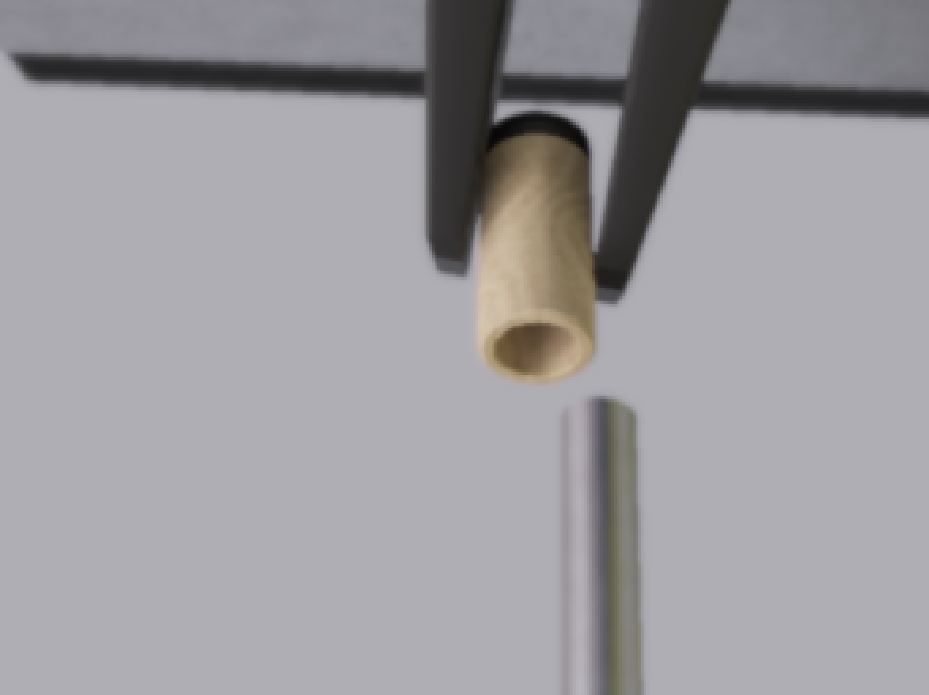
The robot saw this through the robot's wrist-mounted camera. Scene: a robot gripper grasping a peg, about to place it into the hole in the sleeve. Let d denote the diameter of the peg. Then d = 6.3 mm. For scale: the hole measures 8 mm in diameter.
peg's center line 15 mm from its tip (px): (600, 576)
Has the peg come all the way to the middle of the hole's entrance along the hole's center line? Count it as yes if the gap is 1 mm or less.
no
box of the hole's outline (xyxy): [495, 324, 579, 377]
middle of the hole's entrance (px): (537, 351)
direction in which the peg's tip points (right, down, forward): [0.00, -0.89, 0.46]
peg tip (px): (598, 420)
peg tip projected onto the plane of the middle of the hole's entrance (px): (593, 227)
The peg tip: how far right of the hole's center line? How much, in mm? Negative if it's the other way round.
5
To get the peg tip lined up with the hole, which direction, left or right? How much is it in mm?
5 mm left
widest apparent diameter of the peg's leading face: 77 px
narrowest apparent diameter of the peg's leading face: 46 px
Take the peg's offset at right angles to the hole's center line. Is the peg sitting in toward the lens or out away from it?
in
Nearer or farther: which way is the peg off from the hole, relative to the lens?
Nearer
